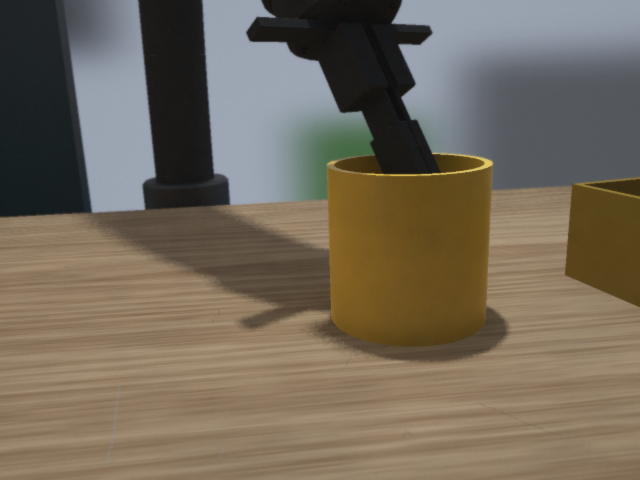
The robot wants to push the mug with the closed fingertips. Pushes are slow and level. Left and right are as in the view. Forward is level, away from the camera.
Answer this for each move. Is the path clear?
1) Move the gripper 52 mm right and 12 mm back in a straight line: No.
